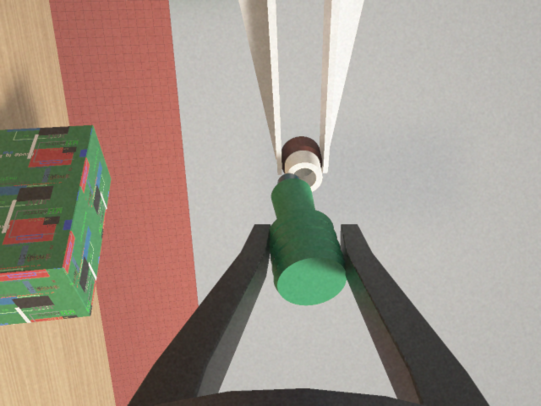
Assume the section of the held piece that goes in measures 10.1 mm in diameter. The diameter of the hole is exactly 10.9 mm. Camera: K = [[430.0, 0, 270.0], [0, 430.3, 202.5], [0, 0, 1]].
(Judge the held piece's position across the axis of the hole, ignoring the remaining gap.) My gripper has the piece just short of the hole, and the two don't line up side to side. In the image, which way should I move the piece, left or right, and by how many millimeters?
Right, 7 mm
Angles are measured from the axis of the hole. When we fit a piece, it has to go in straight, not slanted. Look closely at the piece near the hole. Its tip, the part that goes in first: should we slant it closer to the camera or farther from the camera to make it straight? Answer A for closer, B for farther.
B
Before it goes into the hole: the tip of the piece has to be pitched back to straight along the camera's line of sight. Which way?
Away from the lens
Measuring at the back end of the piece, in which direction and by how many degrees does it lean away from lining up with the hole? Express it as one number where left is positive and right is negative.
-4.8°
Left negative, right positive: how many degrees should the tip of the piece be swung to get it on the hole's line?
4.8°
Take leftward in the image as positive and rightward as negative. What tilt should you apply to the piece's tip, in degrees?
-4.8°
